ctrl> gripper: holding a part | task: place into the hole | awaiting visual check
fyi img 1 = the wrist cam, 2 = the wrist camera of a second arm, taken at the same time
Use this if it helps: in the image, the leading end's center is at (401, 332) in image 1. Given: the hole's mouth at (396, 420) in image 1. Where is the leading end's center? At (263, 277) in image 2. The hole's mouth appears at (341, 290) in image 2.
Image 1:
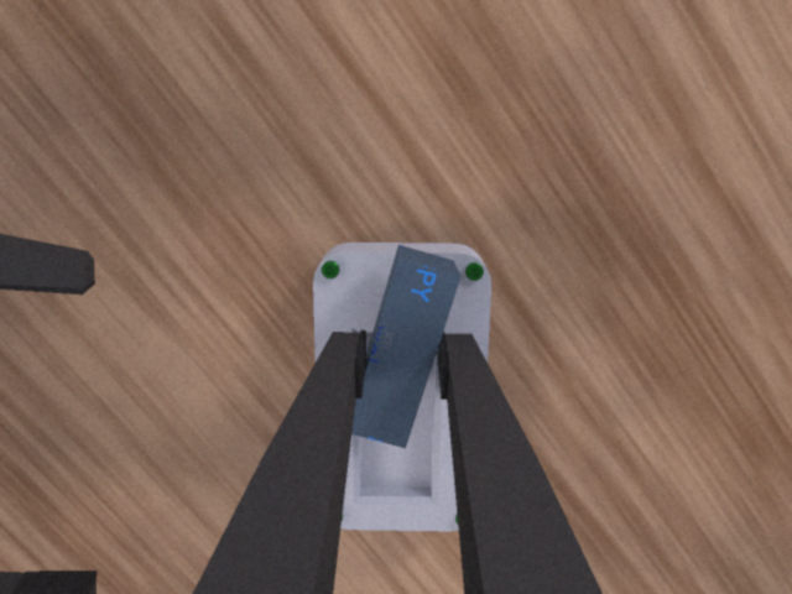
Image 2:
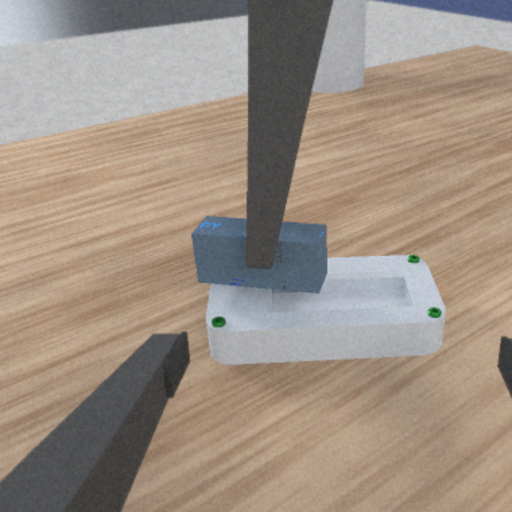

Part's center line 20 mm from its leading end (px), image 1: (402, 354)
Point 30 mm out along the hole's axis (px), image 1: (395, 468)
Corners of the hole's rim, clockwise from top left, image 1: (358, 334), (437, 335), (432, 500), (359, 499)
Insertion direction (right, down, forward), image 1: [0.01, -0.26, 0.97]
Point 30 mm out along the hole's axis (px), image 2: (342, 226)
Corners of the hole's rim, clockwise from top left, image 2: (271, 278), (404, 273), (414, 303), (271, 309)
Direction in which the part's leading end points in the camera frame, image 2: [0.01, 0.84, 0.54]
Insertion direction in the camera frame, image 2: [-0.01, 0.84, 0.55]
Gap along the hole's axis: 7.0 mm
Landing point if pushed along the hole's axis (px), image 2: (264, 291)
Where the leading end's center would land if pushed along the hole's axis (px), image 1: (401, 325)
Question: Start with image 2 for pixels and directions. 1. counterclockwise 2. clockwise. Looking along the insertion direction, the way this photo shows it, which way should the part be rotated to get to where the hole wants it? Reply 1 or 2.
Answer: 1
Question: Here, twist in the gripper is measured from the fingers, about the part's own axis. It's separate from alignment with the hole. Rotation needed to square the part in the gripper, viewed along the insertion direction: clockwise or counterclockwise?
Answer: Counterclockwise
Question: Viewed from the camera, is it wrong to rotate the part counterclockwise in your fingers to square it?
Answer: No
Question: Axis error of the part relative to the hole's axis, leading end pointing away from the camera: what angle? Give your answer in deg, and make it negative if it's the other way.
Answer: -1
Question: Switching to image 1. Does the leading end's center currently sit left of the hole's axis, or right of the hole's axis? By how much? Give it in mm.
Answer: Right, 1.1 mm
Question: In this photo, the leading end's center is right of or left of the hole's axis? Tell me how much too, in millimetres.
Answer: Right, 1.1 mm
